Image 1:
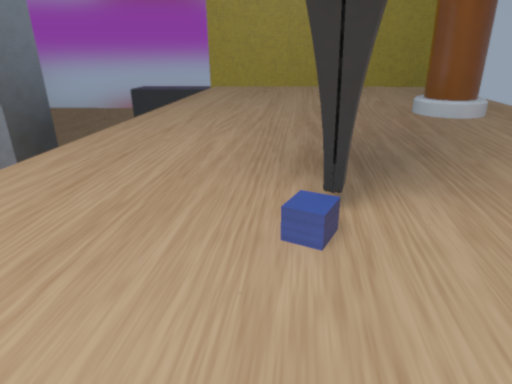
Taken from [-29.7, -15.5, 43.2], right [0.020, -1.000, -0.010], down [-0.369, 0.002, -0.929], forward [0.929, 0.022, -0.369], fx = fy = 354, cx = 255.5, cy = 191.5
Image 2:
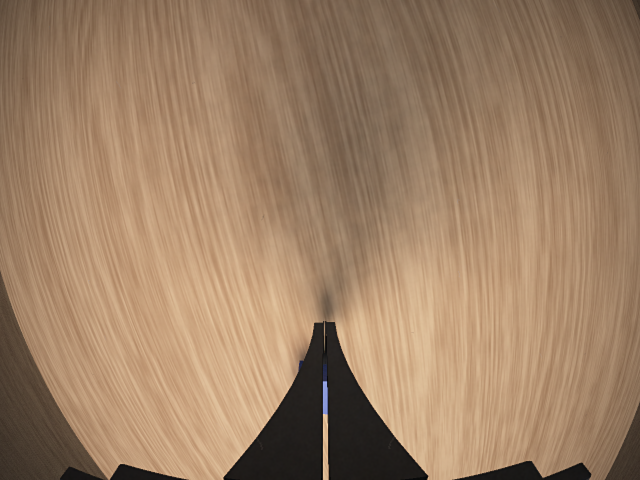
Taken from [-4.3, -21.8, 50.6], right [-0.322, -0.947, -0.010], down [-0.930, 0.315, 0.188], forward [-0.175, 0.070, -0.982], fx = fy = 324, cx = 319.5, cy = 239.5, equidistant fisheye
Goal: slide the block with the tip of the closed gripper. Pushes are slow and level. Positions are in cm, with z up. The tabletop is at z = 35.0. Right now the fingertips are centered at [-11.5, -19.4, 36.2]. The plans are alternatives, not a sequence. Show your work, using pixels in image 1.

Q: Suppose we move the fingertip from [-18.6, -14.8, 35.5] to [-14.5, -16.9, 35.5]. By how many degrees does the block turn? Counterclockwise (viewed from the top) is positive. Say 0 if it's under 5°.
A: Center of mass: [310, 218]
Path: [243, 272] to [293, 223]
Looking along the push, its line passes 0.8 cm left of the center of mass.
Pushing on the left turns it clockwise.
Answer: -43

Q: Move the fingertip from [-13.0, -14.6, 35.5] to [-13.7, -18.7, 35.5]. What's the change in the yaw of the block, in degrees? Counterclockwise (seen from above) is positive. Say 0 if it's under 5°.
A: Center of mass: [310, 218]
Path: [244, 209] to [327, 215]
Looking along the push, its line passes 1.1 cm left of the center of mass.
Pushing on the left turns it clockwise.
Answer: -45

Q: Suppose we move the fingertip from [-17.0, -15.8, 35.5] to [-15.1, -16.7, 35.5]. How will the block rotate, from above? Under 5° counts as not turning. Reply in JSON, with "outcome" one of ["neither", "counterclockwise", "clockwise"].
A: Center of mass: [310, 218]
Path: [269, 251] to [289, 230]
Looking along the push, its line passes 0.7 cm left of the center of mass.
Pushing on the left turns it clockwise.
Answer: {"outcome": "clockwise"}

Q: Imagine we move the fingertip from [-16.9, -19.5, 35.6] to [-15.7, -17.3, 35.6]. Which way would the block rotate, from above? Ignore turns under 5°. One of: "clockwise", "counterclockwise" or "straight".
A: Center of mass: [310, 218]
Path: [360, 247] to [303, 233]
Looking along the push, its line passes 1.1 cm left of the center of mass.
Pushing on the left turns it clockwise.
Answer: clockwise

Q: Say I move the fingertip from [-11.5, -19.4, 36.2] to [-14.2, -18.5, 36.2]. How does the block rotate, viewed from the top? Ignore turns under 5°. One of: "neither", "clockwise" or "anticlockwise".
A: Center of mass: [310, 218]
Path: [334, 188] to [326, 208]
Looking along the push, its line passes 0.6 cm left of the center of mass.
Pushing on the left turns it clockwise.
Answer: clockwise
